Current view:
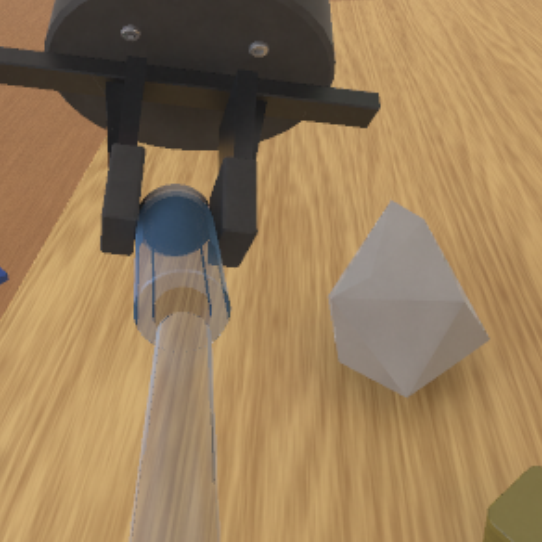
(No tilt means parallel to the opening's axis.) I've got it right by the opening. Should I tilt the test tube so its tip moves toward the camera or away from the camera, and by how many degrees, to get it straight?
Tip toward the camera, 11°

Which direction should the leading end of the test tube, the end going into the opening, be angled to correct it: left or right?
left
